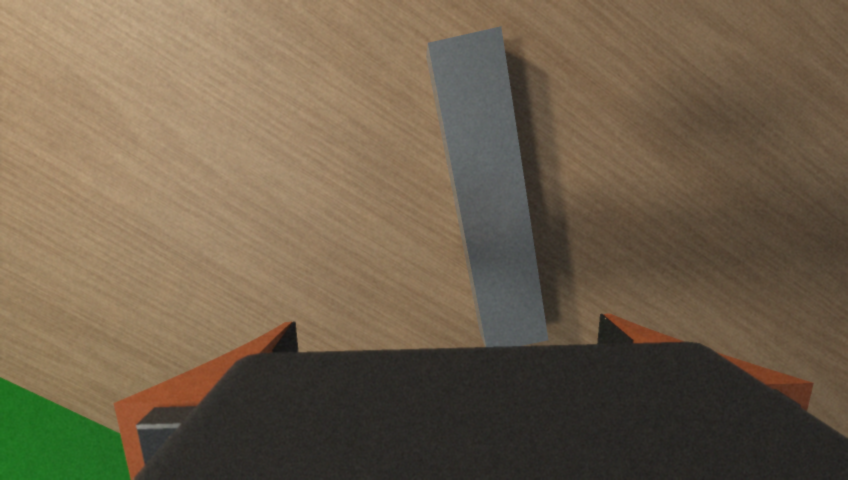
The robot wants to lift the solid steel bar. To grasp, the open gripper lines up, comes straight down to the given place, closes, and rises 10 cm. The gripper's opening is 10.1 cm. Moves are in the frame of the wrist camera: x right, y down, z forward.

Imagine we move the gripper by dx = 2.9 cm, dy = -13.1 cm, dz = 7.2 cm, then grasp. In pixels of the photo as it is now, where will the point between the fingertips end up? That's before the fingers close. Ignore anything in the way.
[495, 51]

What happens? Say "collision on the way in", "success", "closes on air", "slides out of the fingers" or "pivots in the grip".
pivots in the grip

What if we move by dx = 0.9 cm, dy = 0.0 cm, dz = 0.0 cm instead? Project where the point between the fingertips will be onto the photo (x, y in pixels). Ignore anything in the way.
[477, 332]

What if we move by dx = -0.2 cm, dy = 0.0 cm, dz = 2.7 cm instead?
[440, 316]
